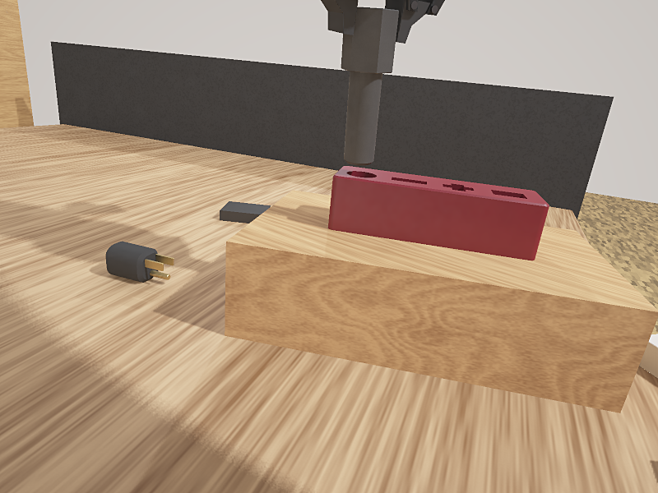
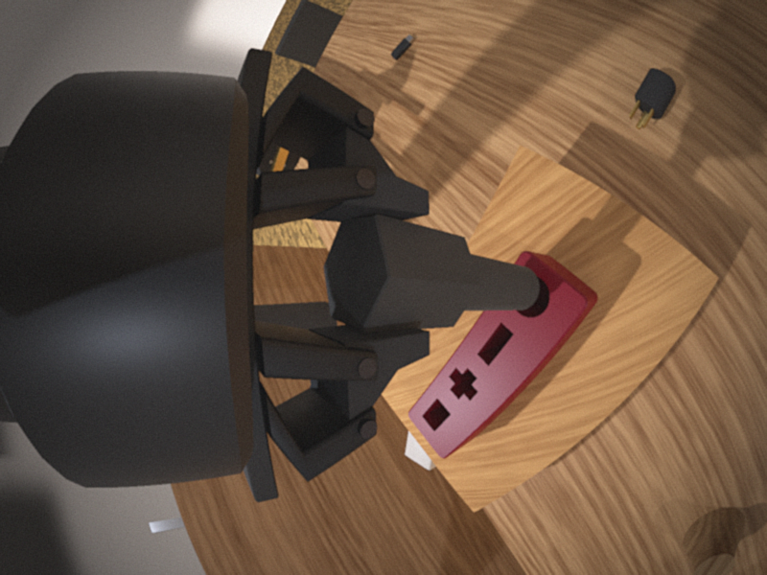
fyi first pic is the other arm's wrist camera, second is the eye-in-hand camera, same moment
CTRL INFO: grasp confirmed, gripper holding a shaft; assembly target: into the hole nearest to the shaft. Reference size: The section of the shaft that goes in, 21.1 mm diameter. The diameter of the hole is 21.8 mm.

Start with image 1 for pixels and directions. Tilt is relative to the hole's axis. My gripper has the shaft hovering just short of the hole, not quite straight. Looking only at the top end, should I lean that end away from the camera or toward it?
Away from the camera.
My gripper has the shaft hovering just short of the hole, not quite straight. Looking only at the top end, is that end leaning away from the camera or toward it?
Toward the camera.
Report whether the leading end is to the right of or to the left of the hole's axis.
Left
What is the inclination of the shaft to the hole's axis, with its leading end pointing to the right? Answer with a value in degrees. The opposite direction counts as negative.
+2
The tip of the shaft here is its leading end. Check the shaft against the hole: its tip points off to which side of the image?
Right
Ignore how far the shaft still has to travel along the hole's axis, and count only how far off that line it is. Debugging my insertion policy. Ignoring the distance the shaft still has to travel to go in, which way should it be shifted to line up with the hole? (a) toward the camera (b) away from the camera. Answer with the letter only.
b
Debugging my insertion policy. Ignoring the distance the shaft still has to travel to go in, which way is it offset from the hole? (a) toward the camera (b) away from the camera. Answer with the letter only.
a
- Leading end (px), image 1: [358, 162]
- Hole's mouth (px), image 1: [361, 174]
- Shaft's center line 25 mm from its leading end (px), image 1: [361, 125]
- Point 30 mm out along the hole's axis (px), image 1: [366, 131]
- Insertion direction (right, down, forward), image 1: [-0.10, 0.93, 0.35]
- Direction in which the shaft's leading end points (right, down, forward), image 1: [-0.06, 0.89, 0.44]
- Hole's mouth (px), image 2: [530, 296]
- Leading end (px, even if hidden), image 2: [521, 288]
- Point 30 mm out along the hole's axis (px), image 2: [505, 300]
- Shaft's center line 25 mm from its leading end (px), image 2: [495, 285]
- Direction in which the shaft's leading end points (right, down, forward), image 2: [0.79, 0.05, 0.61]
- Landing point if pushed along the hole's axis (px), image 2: [527, 287]
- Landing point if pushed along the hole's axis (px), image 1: [357, 174]
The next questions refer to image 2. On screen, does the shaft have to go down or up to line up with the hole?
Down
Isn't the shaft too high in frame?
Yes
